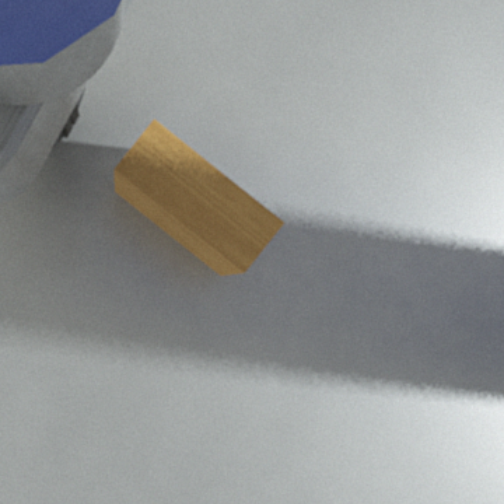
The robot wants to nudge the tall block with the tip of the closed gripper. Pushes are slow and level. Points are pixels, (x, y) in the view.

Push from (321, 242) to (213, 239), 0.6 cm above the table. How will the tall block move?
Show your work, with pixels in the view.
In the view, it goes mostly left.
The center of mass is at (190, 205). Projected to the push's height, it's at (185, 212).
The push's line passes below the center of mass.
Pushing left, below the center of mass, turns it clockwise.
Answer: It slides, and turns clockwise by about 15° (seen from above).
